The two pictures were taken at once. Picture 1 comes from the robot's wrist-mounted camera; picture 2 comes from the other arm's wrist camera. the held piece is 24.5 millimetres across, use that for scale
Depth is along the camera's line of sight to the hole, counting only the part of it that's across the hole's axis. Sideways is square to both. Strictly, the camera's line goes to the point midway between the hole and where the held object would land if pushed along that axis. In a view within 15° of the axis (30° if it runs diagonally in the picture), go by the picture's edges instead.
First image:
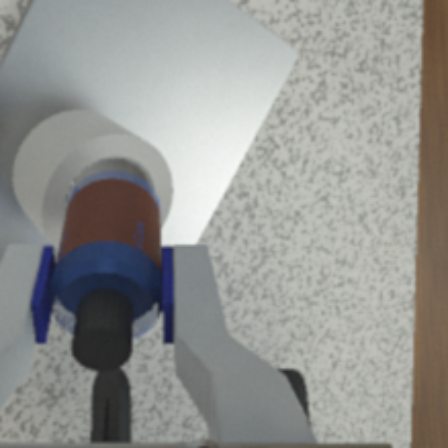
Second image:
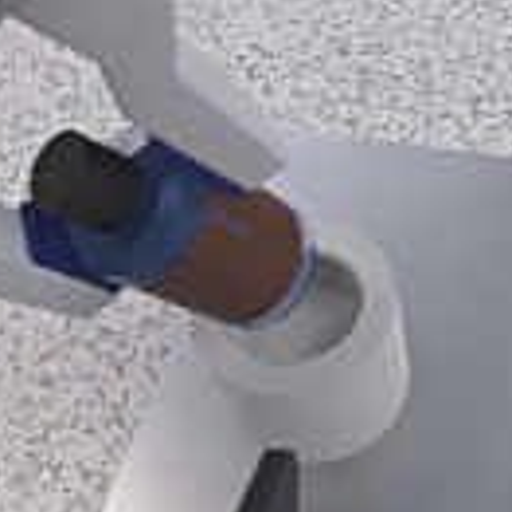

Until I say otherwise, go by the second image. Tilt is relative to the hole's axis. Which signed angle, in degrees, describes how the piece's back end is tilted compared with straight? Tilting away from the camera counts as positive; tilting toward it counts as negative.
-10.0°

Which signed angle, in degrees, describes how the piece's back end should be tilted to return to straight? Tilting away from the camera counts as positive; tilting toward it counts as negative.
+10.0°

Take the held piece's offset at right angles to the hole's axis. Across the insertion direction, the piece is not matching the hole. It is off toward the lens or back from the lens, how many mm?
Back from the lens, 2.9 mm.

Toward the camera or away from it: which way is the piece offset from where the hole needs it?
Away

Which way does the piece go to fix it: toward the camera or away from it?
Toward the camera, 2.9 mm.

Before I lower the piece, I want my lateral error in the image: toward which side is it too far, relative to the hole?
The left.

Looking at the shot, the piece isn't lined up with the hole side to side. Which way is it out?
Left

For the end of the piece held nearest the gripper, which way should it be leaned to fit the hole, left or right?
right

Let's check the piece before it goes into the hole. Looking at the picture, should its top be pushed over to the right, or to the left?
Right

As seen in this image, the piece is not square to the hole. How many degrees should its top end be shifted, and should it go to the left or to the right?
26.9 degrees, to the right
